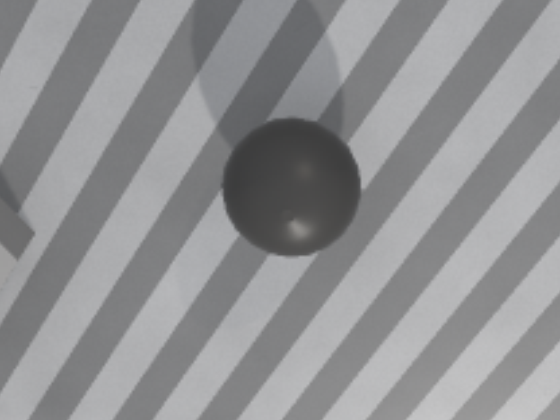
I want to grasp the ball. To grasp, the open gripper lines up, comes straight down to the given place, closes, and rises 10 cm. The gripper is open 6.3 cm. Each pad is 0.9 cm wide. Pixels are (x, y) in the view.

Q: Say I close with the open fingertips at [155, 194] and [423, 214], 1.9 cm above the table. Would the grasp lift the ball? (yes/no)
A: yes
